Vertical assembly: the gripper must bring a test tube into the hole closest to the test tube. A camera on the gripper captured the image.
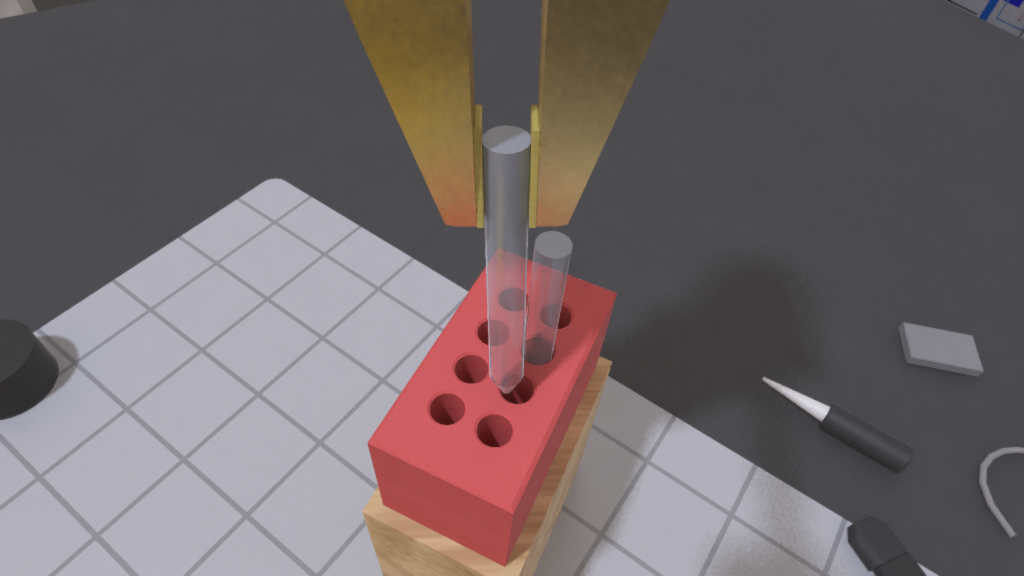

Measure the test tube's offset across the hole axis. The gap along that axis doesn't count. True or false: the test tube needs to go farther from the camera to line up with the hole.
True
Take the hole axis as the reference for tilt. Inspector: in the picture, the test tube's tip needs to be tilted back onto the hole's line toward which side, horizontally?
Left
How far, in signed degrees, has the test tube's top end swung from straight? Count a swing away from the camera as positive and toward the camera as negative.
+3°
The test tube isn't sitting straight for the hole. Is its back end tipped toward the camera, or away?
Away
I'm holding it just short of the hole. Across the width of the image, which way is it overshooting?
To the left.
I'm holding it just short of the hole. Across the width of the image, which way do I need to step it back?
To the right.
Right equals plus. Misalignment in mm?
-3.4 mm
